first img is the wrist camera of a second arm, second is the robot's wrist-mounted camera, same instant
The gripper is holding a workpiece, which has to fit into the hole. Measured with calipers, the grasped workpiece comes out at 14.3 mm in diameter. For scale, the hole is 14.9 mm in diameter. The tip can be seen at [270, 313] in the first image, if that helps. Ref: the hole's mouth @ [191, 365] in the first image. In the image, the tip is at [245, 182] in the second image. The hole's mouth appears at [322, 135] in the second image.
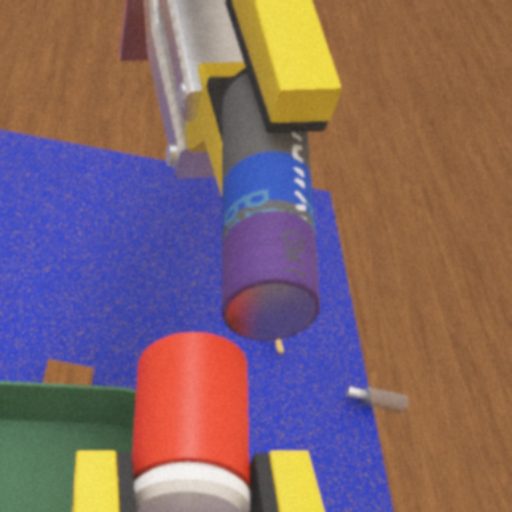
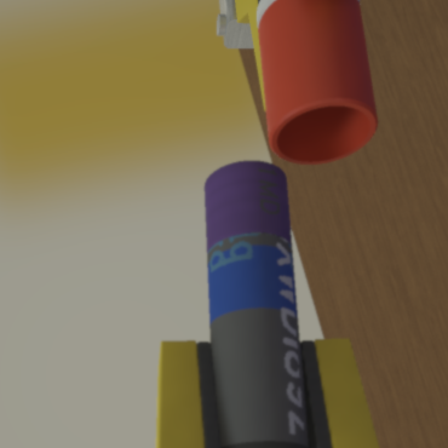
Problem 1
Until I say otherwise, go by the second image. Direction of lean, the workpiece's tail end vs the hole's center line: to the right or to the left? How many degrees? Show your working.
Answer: Tip at [245, 182]
30 mm back along its center line: [254, 342]
If it were straight, that would be at [259, 343]
The difference has a component of 4.1 px to the left
At about 6.25 px/mm, that's 4.1 / 6.25 = 0.7 mm
Its tail end leans asin(0.7 / 30) = 1° that way, so its tip points to the right
So: Left, 1°

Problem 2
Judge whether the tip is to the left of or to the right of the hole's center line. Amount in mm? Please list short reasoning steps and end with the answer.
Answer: Tip at [245, 182], hole at [322, 135]
Gap along the axis ≈ 2.5 mm
Pushed straight in, it lands at [244, 170]
Its miss has a component of 82.1 px to the left
Scale that way ≈ 6.07 px/mm
Offset = 82.1 / 6.07 = 13.5 mm
So: Left, 13.5 mm

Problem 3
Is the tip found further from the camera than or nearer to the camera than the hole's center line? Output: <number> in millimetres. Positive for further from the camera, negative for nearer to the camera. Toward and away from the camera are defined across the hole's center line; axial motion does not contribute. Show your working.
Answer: The second image: tip at [245, 182], hole at [322, 135]
The first image: tip at [270, 313], hole at [191, 365]
Let g be the gap along the axis, d the offset away from the second image's camera, and s the offset to the right in the second image
s ≈ -13.5 mm
In the second image it looks 5.1 mm out along the axis: 0.83 g + 0.56 d + 0.03 s = 5.1
In the first image it looks 11.4 mm across the axis (right is positive): 0.9 d - 0.43 s = 11.4
Solving: g = 2.4 mm, d = 6.2 mm
So: 6.2

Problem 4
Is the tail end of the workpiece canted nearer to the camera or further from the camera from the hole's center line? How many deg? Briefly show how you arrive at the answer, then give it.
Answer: If it were straight, the workpiece would be seen about 58° from end-on
It's seen about 58° from end-on
Its tail end leans 58 - 58 = 0°
So: 0°

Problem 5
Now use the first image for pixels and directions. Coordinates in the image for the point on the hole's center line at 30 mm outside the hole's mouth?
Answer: [195, 233]

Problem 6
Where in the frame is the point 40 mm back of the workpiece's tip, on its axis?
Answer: [264, 133]

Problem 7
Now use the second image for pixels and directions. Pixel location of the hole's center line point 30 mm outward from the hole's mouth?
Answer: [344, 303]

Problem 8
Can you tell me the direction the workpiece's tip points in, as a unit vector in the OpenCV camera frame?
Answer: [0.00, -0.95, 0.32]

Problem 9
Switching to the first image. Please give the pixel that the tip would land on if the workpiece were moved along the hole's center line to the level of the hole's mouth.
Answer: [270, 325]

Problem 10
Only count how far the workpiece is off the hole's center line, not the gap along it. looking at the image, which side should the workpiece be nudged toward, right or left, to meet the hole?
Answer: left

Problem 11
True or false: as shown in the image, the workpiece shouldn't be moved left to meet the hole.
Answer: False

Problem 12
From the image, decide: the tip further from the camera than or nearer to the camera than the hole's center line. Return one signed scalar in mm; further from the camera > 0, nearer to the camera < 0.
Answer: -8.9
